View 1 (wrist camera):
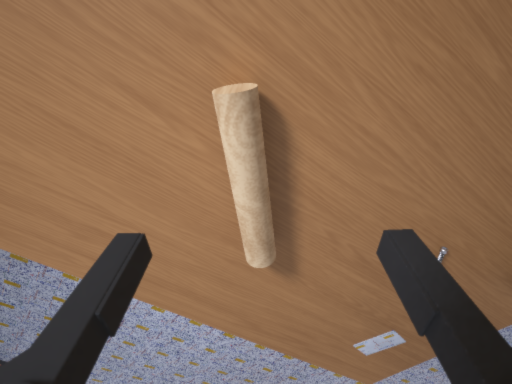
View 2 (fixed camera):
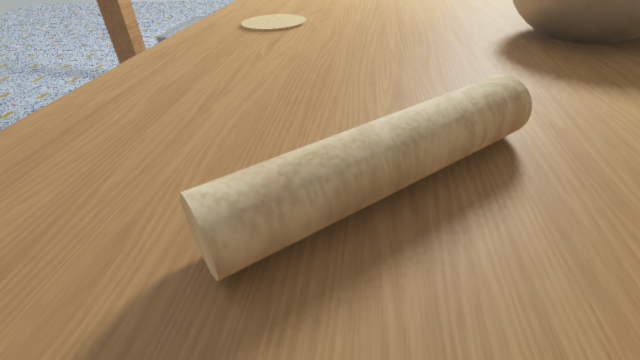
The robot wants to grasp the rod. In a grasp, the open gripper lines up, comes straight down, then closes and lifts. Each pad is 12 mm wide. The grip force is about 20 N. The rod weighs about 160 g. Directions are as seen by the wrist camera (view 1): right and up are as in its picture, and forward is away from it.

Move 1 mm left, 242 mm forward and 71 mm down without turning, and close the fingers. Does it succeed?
No

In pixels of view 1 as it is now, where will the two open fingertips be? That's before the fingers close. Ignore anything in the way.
(225, 259) and (289, 259)
